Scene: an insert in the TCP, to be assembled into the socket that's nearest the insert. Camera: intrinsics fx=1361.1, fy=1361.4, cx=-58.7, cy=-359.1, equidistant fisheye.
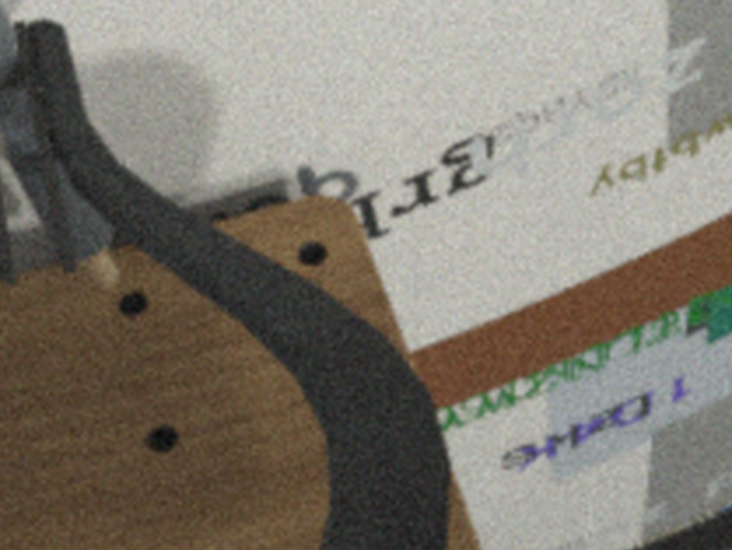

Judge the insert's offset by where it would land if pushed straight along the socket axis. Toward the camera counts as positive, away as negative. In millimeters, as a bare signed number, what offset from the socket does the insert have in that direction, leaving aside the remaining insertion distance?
-1.9
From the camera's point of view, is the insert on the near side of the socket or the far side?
The far side.
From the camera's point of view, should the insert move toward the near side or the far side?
Toward the near side.
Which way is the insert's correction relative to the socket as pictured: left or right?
Right
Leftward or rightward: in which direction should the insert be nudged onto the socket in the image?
Rightward
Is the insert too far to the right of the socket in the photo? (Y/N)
N
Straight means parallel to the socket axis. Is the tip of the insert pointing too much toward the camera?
No
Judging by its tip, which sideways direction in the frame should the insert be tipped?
Left
